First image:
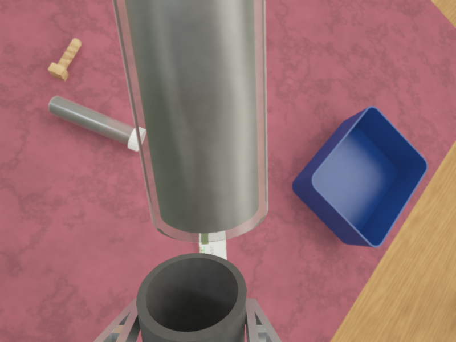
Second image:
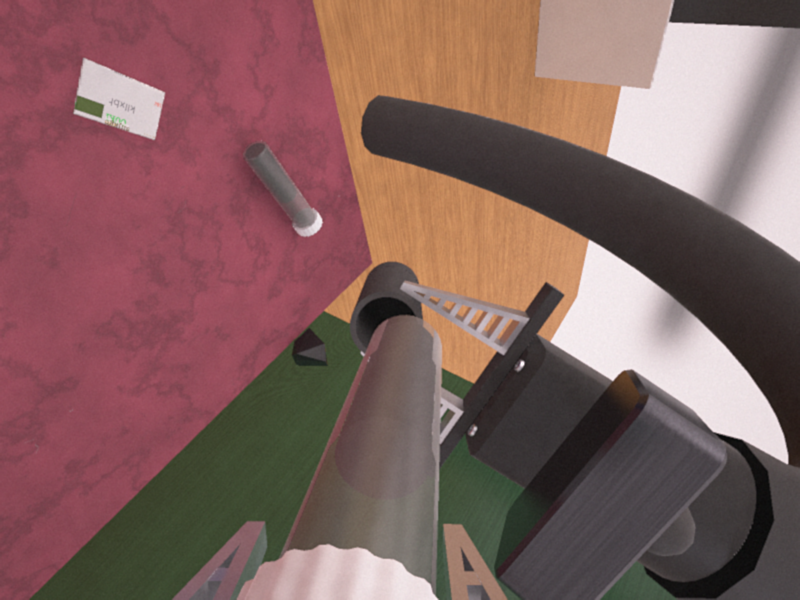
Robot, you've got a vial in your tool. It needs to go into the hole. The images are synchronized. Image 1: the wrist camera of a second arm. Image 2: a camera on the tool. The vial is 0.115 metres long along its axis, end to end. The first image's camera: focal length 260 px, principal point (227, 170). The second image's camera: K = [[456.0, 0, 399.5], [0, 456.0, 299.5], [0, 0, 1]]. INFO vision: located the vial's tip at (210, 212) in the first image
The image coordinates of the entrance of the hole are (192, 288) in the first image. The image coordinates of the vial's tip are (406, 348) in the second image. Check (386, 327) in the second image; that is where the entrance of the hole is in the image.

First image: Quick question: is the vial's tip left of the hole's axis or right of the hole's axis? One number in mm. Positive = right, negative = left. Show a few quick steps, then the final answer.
Tip at (210, 212), hole at (192, 288)
Gap along the axis ≈ 29.2 mm
Pushed straight in, it lands at (212, 306)
Its miss has a component of 18.8 px right
Scale that way ≈ 3.63 px/mm
Offset = 18.8 / 3.63 = 5.2 mm
So: 5.2
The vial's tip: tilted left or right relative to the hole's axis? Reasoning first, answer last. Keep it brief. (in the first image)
Tip at (210, 212)
30 mm back along its center line: (197, 69)
If it were straight, that would be at (208, 69)
The difference has a component of 10.6 px left
At about 5.45 px/mm, that's 10.6 / 5.45 = 1.9 mm
Its back end leans asin(1.9 / 30) = 4° that way, so its tip points right
So: right
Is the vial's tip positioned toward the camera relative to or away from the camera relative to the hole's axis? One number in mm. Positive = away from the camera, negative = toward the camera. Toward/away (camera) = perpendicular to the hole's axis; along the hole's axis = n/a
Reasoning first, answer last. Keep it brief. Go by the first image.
The first image: tip at (210, 212), hole at (192, 288)
The second image: tip at (406, 348), hole at (386, 327)
Let g be the gap along the axis, d the offset away from the first image's camera, and s the offset to the right in the first image
s ≈ 5.2 mm
In the first image it looks 15.2 mm out along the axis: 0.69 g + 0.72 d - 0.03 s = 15.2
In the second image it looks 7.9 mm across the axis (right is positive): -0.96 d + 0.29 s = 7.9
Solving: g = 29.2 mm, d = -6.7 mm
So: -6.7
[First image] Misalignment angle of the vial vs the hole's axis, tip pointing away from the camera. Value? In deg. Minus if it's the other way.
-4
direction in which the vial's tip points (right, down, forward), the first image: [0.06, 0.94, 0.33]
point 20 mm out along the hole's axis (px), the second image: (384, 344)
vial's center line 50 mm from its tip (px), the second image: (389, 426)
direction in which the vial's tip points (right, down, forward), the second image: [0.10, -0.29, 0.95]
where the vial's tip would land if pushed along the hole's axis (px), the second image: (406, 322)
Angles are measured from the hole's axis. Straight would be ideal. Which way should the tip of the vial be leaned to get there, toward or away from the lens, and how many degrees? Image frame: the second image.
Away from the lens, 2°
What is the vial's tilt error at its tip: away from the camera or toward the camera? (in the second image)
The tip is off by 2° toward the camera.
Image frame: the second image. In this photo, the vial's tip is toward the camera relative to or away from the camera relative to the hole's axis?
toward
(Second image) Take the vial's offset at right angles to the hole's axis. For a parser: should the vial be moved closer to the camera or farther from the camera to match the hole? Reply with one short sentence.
It should be moved farther from the camera.
